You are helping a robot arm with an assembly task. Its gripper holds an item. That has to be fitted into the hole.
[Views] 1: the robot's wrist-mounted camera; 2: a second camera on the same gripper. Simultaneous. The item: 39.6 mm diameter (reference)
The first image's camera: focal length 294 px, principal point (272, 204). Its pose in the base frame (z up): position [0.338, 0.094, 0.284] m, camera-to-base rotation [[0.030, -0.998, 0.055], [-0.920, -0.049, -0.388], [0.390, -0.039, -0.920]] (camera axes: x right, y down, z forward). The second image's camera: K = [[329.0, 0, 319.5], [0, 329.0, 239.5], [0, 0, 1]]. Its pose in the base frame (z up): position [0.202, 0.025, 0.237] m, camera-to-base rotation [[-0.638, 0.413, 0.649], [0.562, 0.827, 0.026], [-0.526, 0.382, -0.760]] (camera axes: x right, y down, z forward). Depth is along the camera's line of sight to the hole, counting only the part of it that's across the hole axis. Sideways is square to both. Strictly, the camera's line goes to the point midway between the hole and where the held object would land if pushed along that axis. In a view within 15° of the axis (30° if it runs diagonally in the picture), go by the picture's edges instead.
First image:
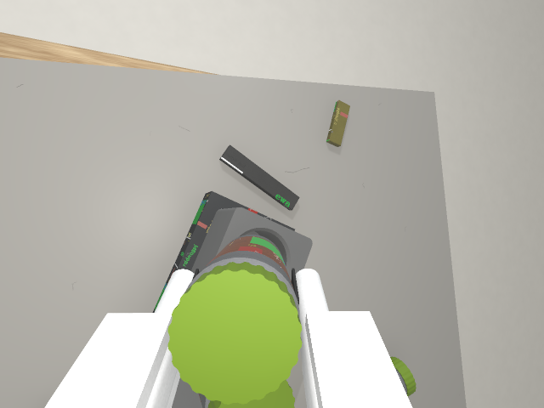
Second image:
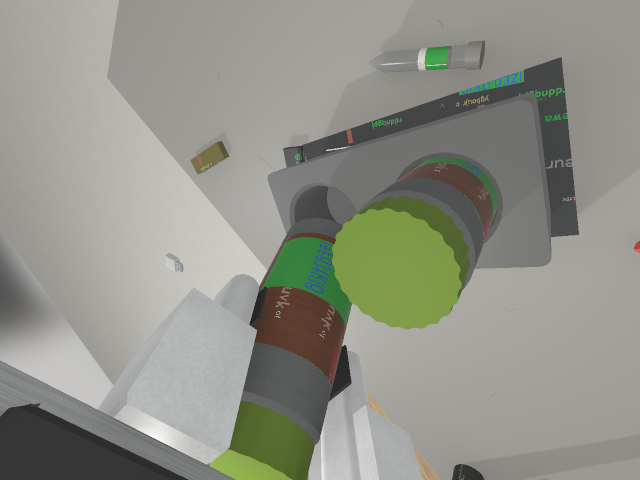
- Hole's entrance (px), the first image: (260, 261)
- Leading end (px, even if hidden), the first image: (251, 266)
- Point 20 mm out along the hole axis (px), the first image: (272, 266)
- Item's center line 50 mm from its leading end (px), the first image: (246, 289)
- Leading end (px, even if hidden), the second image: (324, 247)
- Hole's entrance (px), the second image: (323, 224)
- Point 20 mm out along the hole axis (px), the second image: (301, 238)
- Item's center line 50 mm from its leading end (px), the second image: (293, 330)
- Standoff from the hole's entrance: 11.1 mm
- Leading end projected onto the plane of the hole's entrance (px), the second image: (335, 238)
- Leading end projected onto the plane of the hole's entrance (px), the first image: (245, 263)
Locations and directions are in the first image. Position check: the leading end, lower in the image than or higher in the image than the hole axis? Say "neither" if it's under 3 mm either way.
Lower
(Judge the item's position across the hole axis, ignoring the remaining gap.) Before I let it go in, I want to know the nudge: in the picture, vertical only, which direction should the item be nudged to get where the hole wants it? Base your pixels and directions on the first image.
Up
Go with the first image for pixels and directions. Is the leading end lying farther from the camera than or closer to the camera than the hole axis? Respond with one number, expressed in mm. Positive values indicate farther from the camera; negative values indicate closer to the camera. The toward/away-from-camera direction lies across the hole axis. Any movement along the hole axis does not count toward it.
-8.7
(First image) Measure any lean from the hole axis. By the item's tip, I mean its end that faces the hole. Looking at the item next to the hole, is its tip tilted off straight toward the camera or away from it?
Its tip is tilted off away from the camera.
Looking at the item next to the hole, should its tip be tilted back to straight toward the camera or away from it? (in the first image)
Its tip should be tilted back toward the camera.
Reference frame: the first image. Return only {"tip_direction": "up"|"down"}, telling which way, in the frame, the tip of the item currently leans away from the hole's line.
{"tip_direction": "up"}
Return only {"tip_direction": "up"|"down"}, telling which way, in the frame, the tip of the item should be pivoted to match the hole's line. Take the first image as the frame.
{"tip_direction": "down"}
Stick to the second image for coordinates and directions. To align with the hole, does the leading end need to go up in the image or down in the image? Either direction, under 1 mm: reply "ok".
Up
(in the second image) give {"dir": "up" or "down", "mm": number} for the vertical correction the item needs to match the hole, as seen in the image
{"dir": "up", "mm": 10.0}
